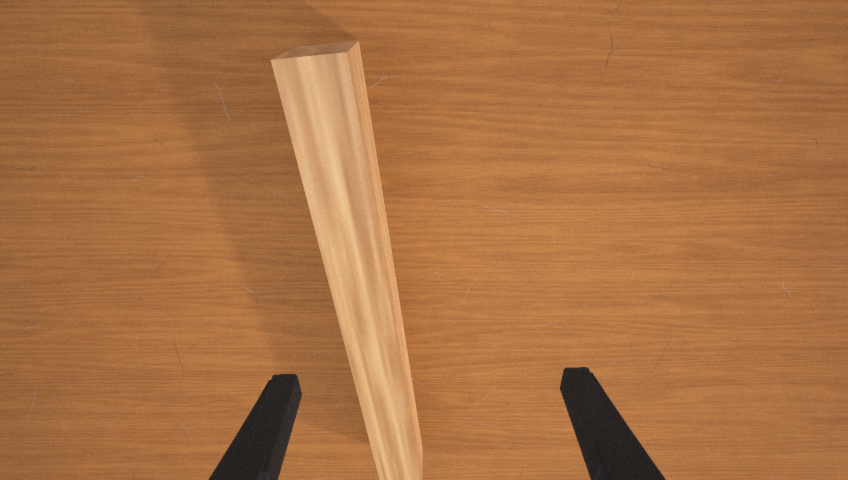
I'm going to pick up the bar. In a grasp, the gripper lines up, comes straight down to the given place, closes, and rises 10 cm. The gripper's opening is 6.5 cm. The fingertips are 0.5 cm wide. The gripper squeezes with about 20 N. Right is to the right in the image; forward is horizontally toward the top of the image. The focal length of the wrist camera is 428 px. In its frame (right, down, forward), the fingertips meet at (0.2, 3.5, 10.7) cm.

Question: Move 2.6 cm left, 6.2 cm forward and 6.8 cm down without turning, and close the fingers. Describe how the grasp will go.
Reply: It's held firmly, and lifts cleanly.

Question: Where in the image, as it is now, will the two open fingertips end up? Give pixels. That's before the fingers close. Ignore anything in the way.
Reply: (239, 72) and (449, 66)

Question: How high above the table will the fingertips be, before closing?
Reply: 1.5 cm
